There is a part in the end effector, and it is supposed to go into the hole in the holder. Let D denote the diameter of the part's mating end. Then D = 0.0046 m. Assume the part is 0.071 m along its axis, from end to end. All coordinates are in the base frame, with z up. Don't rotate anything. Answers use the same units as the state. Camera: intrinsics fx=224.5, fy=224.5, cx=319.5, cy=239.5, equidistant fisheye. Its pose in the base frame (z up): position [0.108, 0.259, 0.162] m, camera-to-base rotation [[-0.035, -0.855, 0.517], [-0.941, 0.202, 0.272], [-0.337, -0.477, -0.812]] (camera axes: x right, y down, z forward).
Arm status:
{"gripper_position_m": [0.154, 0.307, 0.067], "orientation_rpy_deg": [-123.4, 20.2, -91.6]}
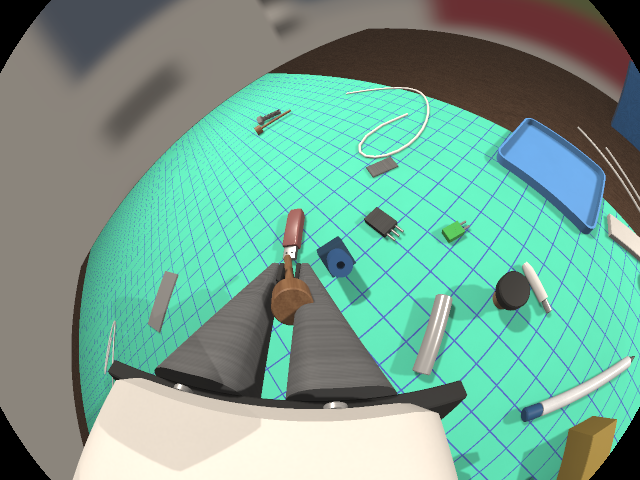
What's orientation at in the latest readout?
[-123.4, 20.2, -91.6]
